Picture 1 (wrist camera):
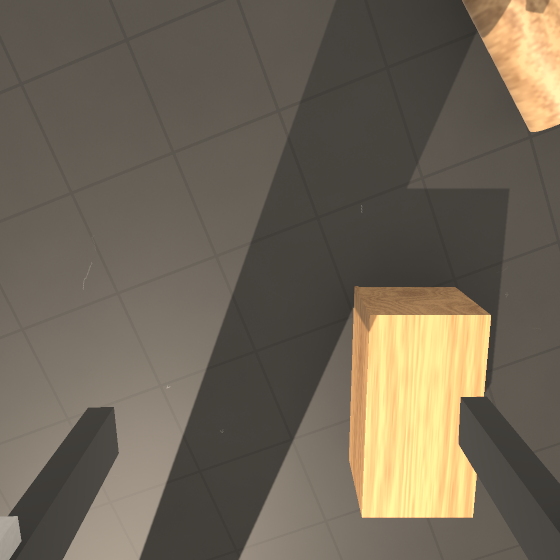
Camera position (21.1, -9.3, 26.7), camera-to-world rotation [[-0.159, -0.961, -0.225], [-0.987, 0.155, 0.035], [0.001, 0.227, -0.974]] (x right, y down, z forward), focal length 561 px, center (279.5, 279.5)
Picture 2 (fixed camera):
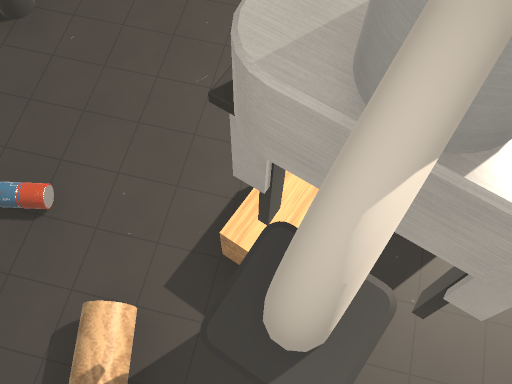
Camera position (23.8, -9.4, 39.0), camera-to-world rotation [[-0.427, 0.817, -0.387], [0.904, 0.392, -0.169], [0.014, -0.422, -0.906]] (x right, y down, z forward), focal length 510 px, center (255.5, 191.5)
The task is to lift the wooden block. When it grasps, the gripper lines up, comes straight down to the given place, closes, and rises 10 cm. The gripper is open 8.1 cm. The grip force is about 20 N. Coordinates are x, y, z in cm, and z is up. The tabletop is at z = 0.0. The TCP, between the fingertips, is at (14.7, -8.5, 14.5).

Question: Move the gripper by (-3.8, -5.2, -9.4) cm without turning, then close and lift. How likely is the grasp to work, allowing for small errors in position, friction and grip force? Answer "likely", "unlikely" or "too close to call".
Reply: unlikely

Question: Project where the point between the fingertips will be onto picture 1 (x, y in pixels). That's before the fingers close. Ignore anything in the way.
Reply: (424, 379)

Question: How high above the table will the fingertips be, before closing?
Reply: 5.2 cm
